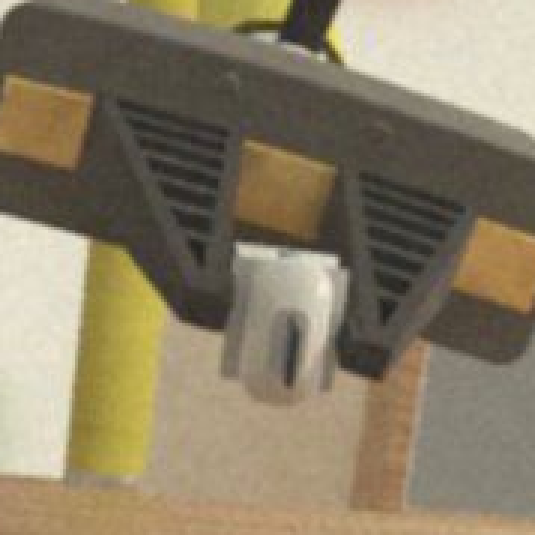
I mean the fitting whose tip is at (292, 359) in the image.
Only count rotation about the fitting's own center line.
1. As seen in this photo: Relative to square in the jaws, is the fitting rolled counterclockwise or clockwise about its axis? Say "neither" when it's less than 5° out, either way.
counterclockwise
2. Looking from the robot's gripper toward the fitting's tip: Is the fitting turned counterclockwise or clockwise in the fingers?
clockwise
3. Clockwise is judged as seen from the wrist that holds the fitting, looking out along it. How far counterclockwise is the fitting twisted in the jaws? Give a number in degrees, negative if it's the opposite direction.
-10
